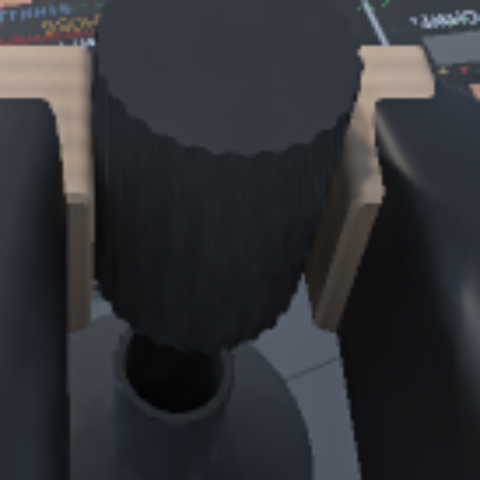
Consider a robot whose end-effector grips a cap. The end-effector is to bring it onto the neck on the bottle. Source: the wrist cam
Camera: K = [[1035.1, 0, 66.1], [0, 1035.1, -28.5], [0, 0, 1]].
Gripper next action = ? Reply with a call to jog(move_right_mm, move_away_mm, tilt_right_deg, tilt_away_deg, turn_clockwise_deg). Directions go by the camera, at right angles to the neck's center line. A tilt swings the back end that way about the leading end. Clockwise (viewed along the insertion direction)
jog(-0.2, -0.6, 0, 0, 0)
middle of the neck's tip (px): (173, 363)
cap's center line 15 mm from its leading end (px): (209, 156)
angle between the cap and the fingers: 88 degrees
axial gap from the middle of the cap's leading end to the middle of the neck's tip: 22.1 mm
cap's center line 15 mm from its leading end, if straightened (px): (209, 156)
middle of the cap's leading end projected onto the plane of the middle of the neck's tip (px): (176, 358)
